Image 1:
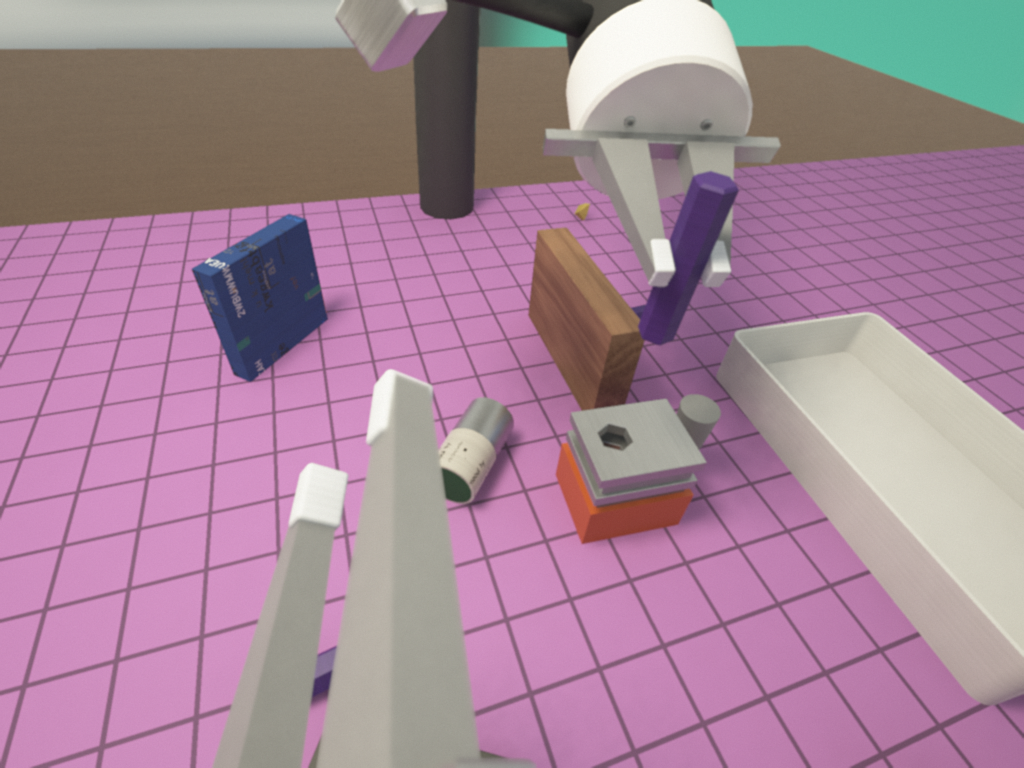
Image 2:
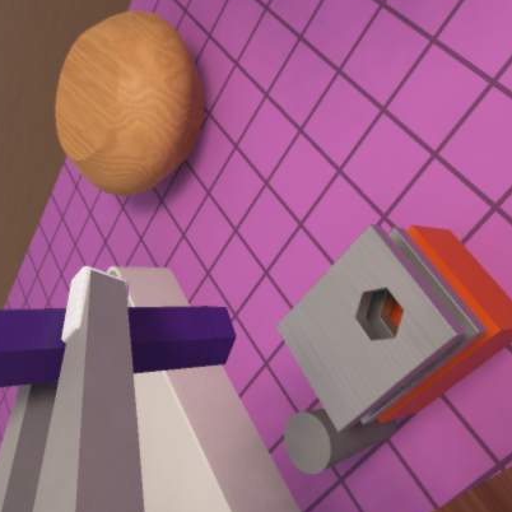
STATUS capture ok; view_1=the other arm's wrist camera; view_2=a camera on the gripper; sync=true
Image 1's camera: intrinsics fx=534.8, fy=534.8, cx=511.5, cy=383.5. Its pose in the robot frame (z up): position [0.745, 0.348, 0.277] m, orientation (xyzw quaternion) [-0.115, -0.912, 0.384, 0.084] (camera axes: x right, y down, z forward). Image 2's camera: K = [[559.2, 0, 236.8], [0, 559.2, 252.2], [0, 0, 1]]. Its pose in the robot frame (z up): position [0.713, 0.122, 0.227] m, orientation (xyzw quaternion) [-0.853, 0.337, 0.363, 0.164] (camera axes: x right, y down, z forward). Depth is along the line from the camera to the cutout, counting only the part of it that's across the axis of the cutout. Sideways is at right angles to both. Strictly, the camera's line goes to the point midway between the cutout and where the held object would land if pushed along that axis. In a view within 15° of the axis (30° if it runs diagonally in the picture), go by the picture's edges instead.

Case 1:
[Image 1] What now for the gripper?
Tilt the grasped peg's tail end 3.3° to the left, pivoting on its tip. Turn it 10.3° anticlockwise, as seen from its tail end. Shift the grasped peg 3.4 mm to the left and 2.2 mm toward the viewer. Then slide it straight in.
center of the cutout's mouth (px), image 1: (615, 436)
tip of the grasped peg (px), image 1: (654, 335)
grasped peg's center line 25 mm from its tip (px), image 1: (672, 290)
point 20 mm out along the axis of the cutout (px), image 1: (623, 411)
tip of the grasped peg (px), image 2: (219, 334)
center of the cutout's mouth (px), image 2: (377, 314)
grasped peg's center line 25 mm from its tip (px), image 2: (135, 339)
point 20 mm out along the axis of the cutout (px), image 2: (343, 316)
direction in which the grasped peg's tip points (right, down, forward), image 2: [0.77, 0.05, 0.64]
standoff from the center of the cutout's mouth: 69.9 mm
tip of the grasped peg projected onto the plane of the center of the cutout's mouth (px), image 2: (370, 321)
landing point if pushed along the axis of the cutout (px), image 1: (622, 435)
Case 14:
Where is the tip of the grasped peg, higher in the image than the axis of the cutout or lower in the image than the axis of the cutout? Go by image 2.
lower
